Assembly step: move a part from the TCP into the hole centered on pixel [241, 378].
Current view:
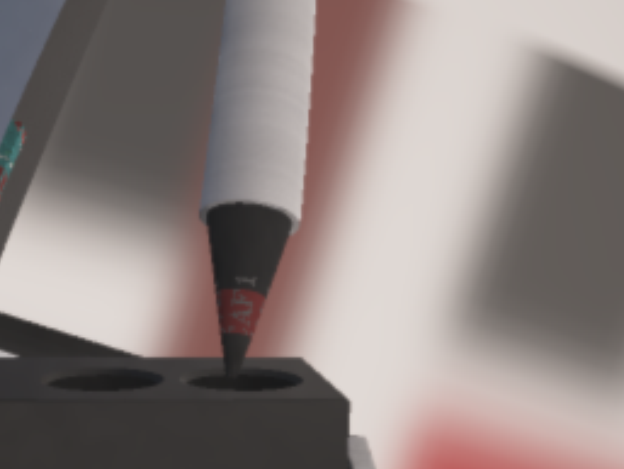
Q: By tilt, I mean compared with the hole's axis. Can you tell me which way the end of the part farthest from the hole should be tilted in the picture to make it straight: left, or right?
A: Left
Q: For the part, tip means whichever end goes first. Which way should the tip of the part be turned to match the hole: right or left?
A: Right
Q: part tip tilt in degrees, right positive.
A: -6
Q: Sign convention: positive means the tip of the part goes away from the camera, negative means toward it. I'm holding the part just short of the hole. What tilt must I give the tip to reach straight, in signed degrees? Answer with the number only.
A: 24
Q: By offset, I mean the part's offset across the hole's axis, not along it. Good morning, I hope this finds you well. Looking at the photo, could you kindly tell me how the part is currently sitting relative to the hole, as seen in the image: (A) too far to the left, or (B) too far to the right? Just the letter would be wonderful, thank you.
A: A
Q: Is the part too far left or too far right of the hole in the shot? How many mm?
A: Left, 1 mm
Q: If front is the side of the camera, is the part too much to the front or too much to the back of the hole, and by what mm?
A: Too much to the front, 12 mm.
